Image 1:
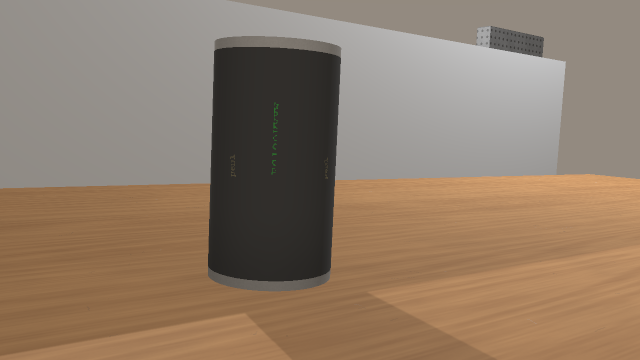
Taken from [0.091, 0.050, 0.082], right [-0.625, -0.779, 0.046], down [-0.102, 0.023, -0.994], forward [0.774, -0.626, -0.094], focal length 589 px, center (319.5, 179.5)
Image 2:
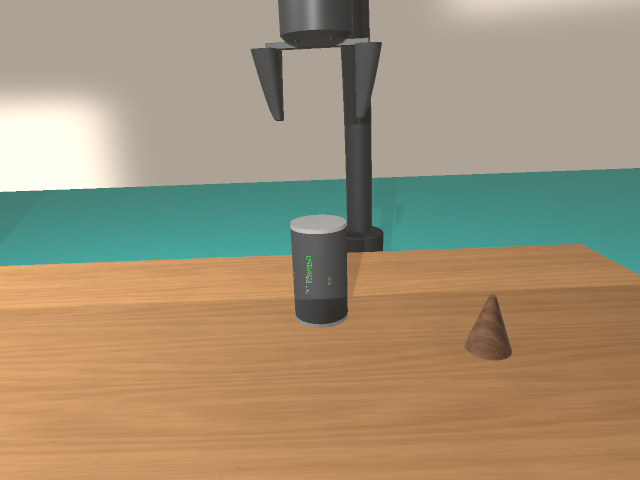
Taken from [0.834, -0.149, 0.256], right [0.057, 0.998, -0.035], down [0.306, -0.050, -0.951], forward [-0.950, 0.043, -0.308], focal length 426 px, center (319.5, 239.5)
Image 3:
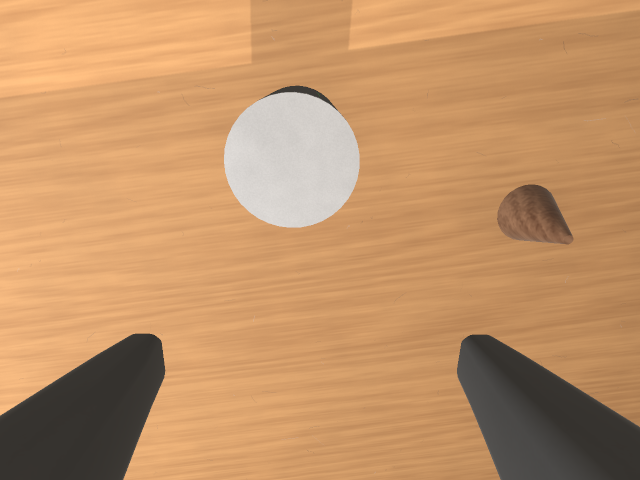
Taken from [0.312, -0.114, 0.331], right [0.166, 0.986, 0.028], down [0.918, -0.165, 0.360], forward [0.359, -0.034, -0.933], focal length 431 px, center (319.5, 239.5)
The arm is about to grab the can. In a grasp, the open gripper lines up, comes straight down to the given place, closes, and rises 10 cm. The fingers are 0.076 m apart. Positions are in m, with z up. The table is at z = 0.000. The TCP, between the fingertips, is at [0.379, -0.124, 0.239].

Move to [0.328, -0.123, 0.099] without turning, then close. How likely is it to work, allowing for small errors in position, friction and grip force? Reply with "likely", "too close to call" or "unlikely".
too close to call

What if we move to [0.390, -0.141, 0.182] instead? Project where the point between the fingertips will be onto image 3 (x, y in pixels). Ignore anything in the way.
[273, 299]

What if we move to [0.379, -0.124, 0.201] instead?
[311, 288]

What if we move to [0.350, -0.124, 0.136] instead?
[299, 168]

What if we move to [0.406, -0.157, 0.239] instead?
[217, 453]
